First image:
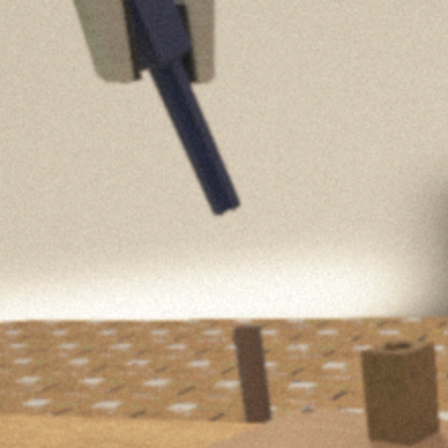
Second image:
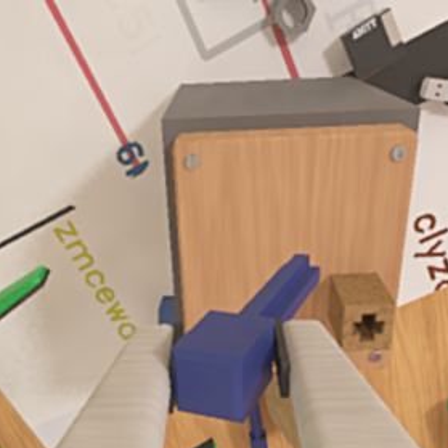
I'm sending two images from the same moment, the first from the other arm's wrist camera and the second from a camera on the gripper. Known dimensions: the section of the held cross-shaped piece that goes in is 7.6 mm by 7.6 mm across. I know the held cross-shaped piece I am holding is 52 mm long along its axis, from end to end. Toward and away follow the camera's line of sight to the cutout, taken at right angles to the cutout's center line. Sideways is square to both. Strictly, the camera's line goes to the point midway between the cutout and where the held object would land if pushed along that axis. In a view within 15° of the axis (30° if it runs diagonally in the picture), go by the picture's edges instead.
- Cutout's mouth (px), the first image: [397, 346]
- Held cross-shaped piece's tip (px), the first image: [227, 209]
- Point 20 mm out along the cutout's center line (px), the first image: [392, 270]
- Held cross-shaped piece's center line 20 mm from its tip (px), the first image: [193, 130]
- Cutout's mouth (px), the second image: [367, 328]
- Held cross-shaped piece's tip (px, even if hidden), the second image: [302, 271]
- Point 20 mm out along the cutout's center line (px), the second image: [384, 361]
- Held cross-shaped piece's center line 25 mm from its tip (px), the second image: [264, 317]
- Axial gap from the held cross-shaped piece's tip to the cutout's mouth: 38.1 mm
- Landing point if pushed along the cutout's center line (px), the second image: [285, 219]
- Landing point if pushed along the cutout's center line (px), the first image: [247, 358]

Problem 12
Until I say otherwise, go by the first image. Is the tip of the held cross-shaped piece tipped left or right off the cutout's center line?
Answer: Right

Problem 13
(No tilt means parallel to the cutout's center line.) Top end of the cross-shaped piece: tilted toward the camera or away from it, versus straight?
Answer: Toward

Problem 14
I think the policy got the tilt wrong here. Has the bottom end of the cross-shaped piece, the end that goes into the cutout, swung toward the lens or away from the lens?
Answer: away
